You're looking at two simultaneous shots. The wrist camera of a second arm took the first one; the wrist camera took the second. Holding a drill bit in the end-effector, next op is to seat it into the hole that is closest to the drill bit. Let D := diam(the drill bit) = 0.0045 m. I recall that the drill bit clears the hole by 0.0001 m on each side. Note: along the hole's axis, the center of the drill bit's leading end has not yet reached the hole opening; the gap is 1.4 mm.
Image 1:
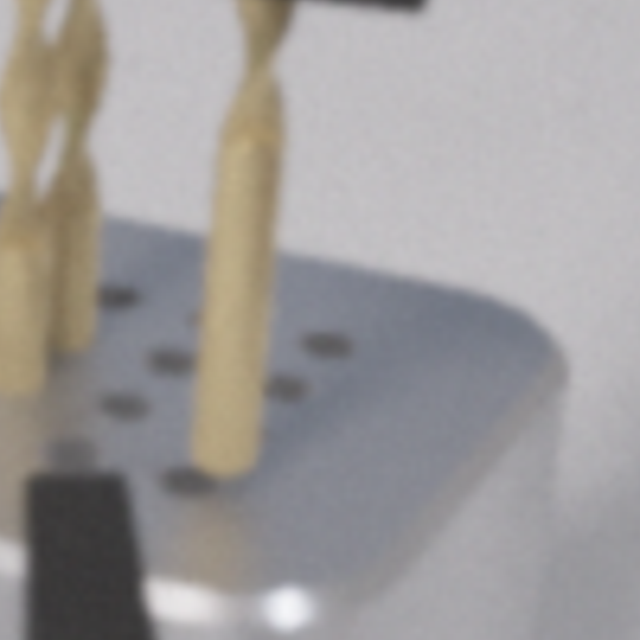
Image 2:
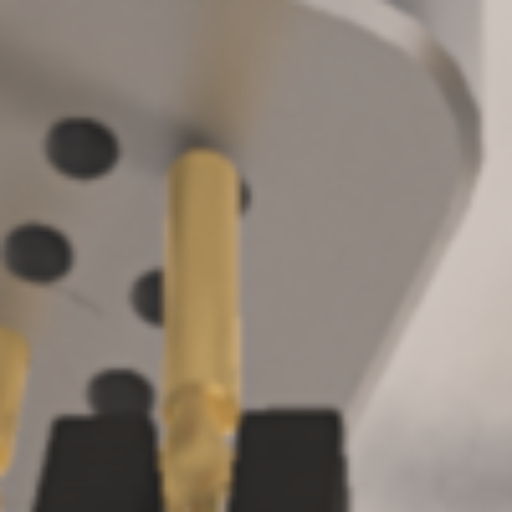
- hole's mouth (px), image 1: (187, 481)
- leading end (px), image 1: (223, 462)
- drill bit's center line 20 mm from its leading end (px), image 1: (246, 199)
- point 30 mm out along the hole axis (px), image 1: (220, 67)
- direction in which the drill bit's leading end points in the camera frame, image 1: [0.01, 0.83, 0.55]
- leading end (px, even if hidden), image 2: (201, 177)
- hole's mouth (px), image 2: (212, 195)
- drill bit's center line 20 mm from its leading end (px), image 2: (201, 365)
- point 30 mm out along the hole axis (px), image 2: (177, 489)
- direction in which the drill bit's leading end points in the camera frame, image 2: [-0.07, -0.64, 0.76]
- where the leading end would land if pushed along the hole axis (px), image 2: (203, 164)
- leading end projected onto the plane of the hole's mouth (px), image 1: (221, 480)
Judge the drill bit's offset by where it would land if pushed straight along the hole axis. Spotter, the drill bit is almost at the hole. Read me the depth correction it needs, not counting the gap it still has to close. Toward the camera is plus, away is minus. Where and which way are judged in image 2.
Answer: -2.2 mm
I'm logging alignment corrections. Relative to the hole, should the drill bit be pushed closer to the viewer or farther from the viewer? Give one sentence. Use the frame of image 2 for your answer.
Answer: It should be pushed farther from the viewer.
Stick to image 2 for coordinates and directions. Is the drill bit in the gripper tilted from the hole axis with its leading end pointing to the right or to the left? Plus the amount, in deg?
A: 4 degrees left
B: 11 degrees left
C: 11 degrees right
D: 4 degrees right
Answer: A
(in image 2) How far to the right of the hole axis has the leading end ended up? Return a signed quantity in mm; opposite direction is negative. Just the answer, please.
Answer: -0.8
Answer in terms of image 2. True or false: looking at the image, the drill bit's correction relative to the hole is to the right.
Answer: True
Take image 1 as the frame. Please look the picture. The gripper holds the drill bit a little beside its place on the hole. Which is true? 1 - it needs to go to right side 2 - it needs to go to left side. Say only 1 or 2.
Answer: 2
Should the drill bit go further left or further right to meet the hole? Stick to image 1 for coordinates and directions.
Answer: left
